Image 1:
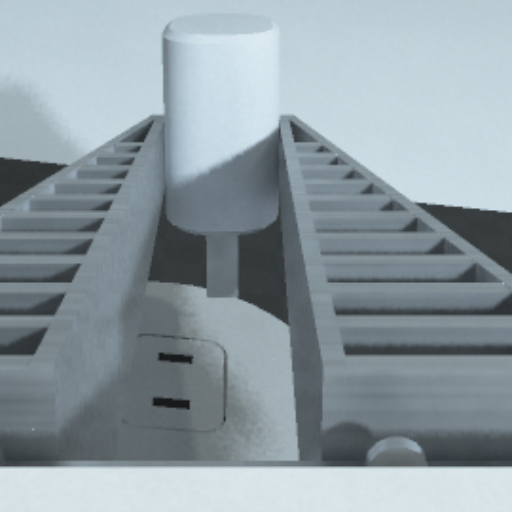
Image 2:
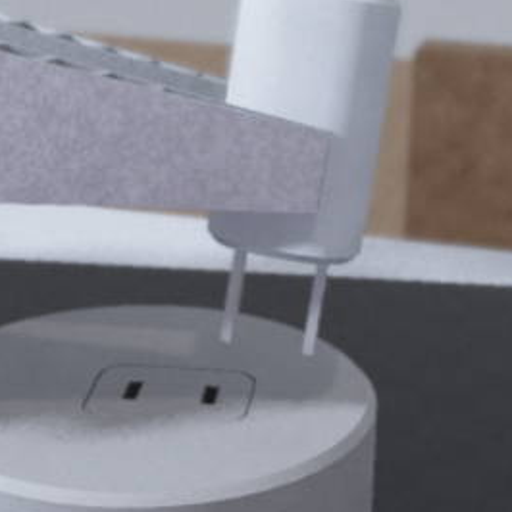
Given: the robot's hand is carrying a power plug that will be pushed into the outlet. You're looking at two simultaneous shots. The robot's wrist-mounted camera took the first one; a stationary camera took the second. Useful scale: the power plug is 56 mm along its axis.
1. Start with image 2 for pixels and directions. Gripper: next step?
Swing the power plug's rear end 7 degrees left and 7 degrees towards the camera, pivoting on its lower end. Move the power plug 15 mm left and 10 mm away from the camera. Then slide it straight in.
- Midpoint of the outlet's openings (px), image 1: (173, 379)
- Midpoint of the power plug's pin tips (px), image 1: (223, 281)
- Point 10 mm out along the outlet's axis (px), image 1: (178, 338)
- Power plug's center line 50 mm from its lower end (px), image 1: (221, 53)
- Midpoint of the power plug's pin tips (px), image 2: (267, 344)
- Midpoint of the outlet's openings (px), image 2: (171, 392)
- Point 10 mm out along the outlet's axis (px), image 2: (171, 335)
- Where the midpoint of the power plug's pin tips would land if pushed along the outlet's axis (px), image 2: (265, 420)
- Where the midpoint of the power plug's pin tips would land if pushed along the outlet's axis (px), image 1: (216, 331)

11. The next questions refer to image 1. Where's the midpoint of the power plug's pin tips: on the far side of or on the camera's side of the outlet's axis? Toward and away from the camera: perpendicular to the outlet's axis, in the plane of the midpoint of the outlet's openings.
Far side

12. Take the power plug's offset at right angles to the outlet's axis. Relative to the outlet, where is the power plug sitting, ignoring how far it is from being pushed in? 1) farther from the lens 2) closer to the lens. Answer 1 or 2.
1
